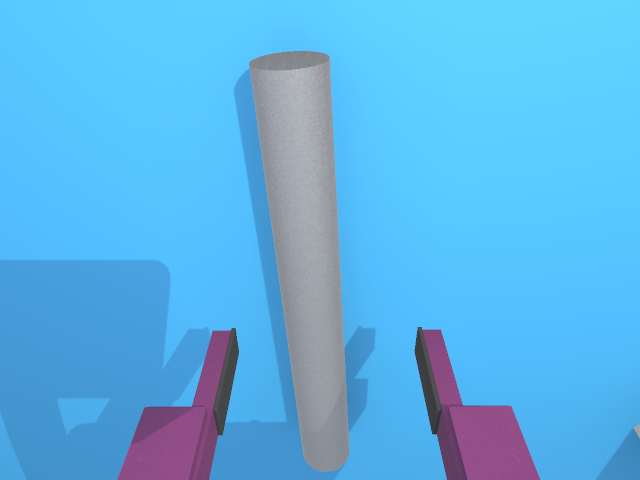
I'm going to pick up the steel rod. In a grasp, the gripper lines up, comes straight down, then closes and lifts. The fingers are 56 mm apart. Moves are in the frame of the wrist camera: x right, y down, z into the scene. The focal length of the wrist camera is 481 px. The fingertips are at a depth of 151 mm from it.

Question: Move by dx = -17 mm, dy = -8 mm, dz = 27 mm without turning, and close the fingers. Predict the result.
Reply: It's held firmly, and lifts cleanly.

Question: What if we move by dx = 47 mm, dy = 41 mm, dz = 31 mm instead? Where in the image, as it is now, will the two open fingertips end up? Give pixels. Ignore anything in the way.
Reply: (376, 430) and (525, 430)

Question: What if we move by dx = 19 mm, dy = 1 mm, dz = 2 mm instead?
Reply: (297, 342) and (474, 341)

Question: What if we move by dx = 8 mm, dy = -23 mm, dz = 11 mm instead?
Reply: (267, 264) and (433, 263)

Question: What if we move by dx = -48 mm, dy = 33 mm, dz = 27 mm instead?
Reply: (121, 412) and (272, 412)

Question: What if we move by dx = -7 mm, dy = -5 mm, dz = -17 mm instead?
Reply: (202, 333) and (402, 332)
